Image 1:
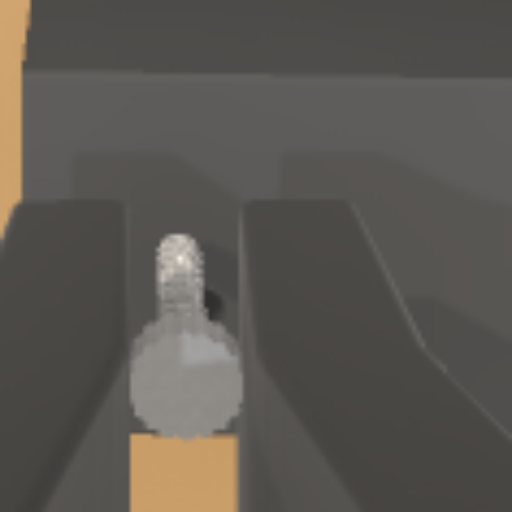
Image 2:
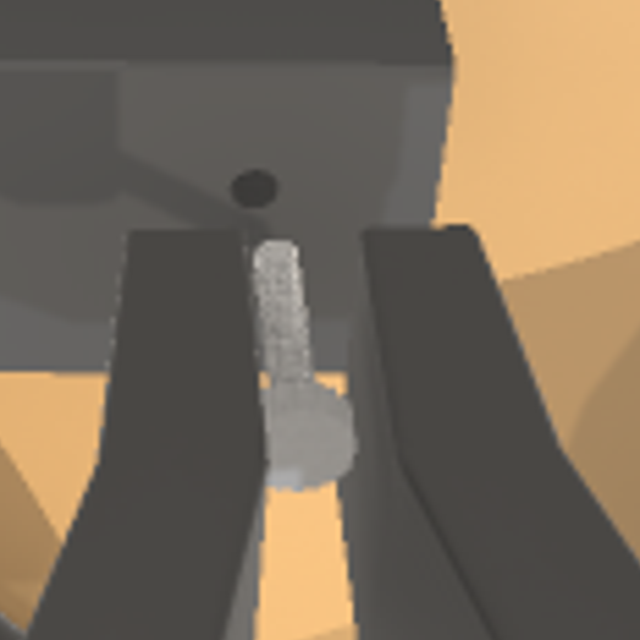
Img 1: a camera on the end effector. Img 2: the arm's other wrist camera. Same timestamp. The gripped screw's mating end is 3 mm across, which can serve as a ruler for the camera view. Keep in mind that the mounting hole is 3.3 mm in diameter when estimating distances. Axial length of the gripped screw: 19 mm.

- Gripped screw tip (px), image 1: (178, 253)
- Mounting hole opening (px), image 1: (201, 310)
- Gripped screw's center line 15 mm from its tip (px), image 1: (184, 356)
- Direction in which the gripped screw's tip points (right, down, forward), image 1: [0.04, -0.27, 0.96]
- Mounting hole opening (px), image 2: (254, 189)
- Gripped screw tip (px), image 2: (275, 255)
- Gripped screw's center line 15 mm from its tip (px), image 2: (294, 407)
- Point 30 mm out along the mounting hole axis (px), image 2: (291, 515)
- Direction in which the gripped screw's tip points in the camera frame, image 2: [-0.01, -0.56, 0.83]
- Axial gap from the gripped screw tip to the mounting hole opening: 1.1 mm
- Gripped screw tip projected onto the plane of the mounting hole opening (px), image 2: (274, 244)
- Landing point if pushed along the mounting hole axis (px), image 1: (178, 246)
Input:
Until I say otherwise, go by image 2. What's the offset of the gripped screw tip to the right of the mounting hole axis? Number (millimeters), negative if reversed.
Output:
+0.9
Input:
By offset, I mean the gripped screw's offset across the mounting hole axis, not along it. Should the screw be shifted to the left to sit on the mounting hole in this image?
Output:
Yes
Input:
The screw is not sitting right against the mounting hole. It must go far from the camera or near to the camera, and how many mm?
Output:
Near to the camera, by 5.0 mm.
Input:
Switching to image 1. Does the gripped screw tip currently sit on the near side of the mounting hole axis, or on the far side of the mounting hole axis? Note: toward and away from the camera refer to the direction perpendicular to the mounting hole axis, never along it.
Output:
Near side
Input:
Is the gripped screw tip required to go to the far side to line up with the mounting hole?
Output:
Yes
